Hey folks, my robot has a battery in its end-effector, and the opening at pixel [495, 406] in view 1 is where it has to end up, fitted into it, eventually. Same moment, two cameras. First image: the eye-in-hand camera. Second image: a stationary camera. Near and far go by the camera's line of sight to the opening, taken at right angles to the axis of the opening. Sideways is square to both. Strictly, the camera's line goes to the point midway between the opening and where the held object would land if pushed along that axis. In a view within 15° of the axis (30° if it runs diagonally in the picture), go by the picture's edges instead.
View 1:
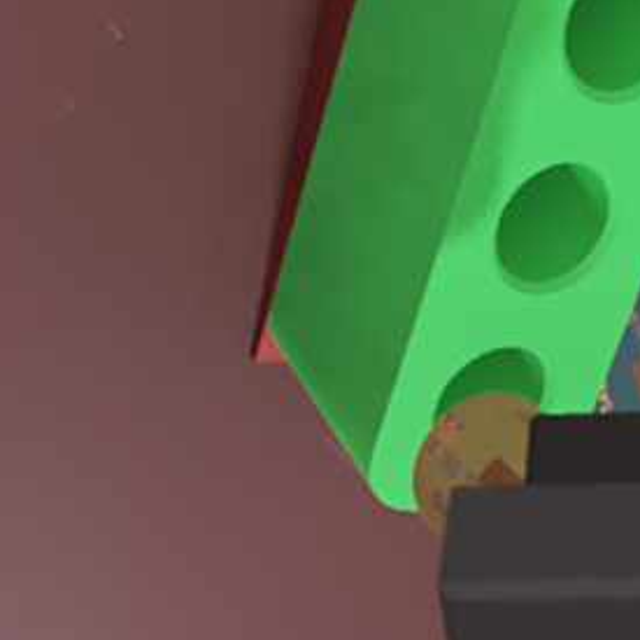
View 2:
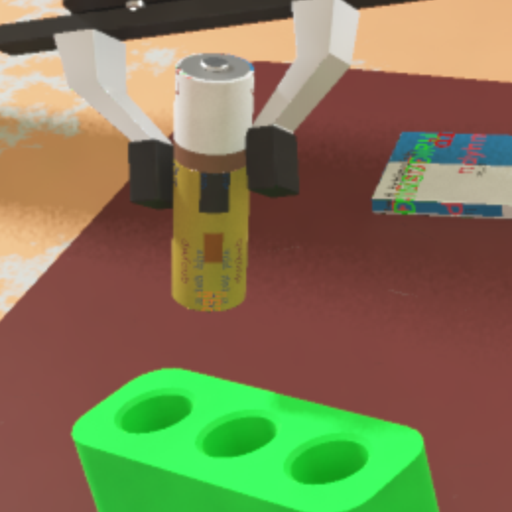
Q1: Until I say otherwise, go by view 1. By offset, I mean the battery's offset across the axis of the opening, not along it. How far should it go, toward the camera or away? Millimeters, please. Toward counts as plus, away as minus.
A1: -23.8 mm
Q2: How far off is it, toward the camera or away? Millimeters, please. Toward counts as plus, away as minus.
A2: +23.8 mm
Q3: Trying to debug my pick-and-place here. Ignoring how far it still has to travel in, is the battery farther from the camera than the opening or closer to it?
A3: Closer
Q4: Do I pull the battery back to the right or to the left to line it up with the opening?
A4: right
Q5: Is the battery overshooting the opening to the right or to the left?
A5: left
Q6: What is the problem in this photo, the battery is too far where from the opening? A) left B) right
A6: A
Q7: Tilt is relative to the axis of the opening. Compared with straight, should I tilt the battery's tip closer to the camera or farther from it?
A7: Closer to the camera.
